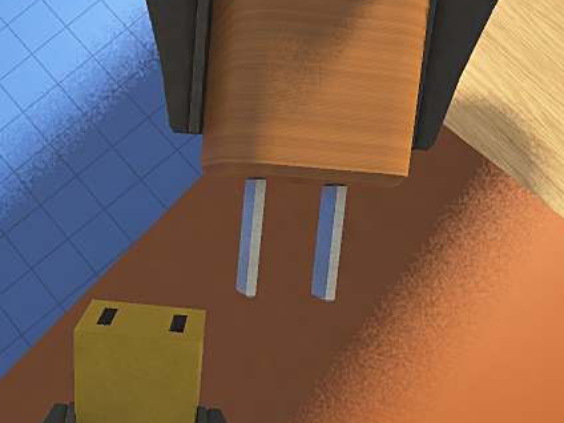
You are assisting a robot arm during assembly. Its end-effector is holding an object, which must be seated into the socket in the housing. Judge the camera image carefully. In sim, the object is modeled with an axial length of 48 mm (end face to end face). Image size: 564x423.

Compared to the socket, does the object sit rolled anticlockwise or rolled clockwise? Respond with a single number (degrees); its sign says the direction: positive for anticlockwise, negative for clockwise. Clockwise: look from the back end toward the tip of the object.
14.5
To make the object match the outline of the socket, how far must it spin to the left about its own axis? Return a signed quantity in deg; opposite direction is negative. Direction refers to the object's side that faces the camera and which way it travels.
14.5
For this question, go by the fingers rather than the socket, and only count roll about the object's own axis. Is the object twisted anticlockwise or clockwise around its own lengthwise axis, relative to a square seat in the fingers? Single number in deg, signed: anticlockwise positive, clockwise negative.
14.5
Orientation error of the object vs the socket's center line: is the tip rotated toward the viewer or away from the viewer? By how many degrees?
14.2 degrees toward
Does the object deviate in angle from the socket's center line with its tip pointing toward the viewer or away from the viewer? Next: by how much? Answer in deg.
14.2 degrees toward
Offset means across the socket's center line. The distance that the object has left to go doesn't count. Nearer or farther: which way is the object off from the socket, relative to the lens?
Nearer
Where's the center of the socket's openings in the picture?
(142, 319)
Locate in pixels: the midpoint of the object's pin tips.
(284, 296)
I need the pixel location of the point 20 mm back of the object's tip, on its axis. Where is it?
(296, 168)
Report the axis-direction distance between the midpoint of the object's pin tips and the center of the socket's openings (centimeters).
0.95
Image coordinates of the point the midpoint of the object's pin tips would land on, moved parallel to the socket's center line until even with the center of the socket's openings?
(277, 349)
